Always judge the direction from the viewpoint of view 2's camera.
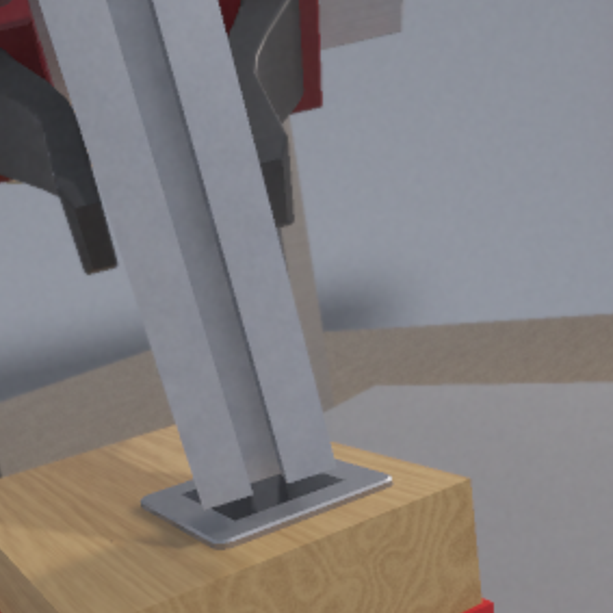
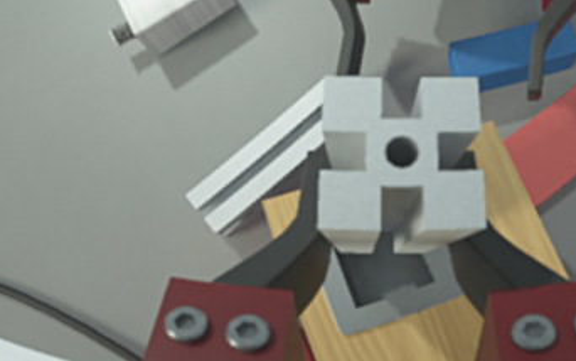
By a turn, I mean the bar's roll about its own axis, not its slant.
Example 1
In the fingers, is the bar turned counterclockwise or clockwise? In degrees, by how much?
0.1 deg counterclockwise
